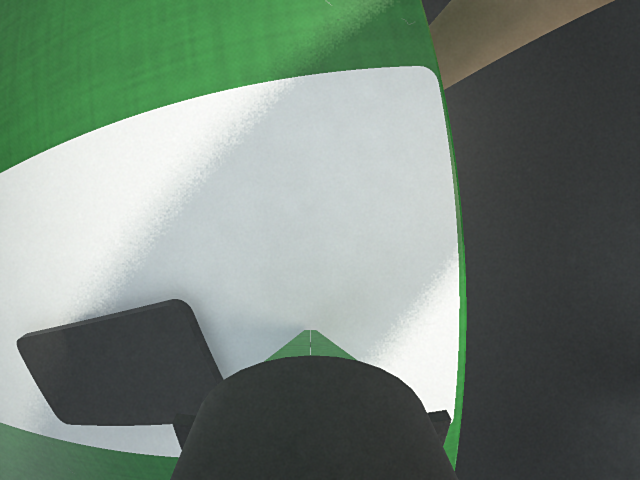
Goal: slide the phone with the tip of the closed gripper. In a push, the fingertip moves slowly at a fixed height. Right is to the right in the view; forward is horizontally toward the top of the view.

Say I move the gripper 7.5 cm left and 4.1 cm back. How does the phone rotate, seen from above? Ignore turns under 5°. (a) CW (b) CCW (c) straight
a

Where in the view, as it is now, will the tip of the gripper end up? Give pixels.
(178, 399)

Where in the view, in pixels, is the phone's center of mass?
(106, 376)

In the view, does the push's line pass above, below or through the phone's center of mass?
Below it
